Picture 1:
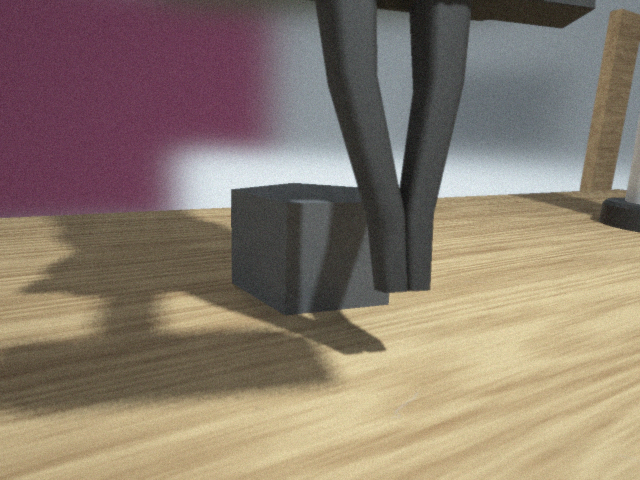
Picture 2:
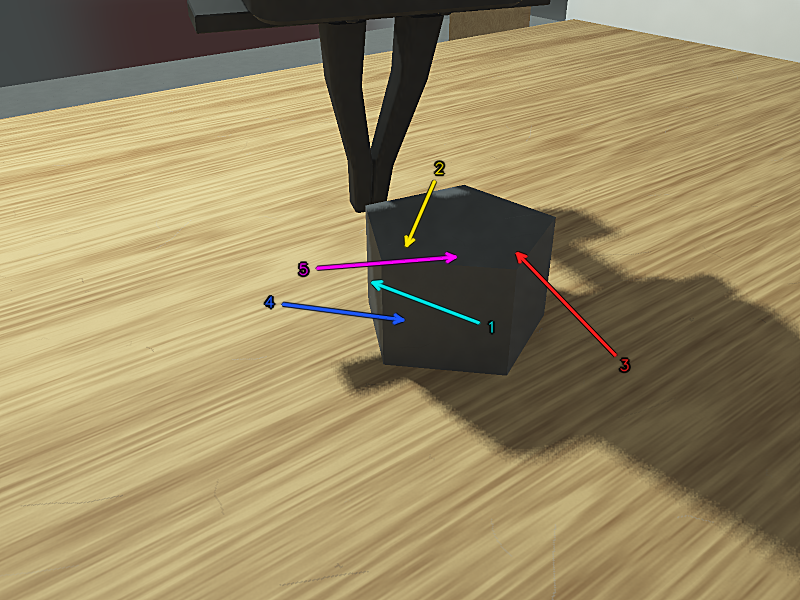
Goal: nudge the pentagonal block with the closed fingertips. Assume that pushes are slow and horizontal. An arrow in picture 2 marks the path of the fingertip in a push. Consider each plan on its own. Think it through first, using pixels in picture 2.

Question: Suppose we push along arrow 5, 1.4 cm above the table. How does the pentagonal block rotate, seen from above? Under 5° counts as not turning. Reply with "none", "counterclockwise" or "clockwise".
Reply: Center of mass: (454, 276)
Path: (317, 268) to (454, 257)
Looking along the push, its line passes 2.7 cm left of the center of mass.
Pushing on the left turns it clockwise.
Answer: clockwise

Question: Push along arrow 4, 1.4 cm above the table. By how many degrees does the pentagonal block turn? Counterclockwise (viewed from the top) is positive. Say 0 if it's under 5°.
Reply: Center of mass: (454, 276)
Path: (283, 304) to (402, 319)
Looking along the push, its line passes 2.3 cm right of the center of mass.
Pushing on the right turns it counterclockwise.
Answer: 26

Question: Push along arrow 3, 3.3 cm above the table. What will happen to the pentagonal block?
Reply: Center of mass: (454, 276)
Path: (615, 355) to (517, 253)
Looking along the push, its line passes 1.9 cm right of the center of mass.
Pushing on the right turns it counterclockwise.
Answer: It slides, and turns counterclockwise by about 15° (seen from above).

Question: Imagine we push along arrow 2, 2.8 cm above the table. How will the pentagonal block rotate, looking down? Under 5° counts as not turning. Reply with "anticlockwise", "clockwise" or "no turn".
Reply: Center of mass: (454, 276)
Path: (434, 181) to (406, 245)
Looking along the push, its line passes 1.9 cm right of the center of mass.
Pushing on the right turns it counterclockwise.
Answer: anticlockwise
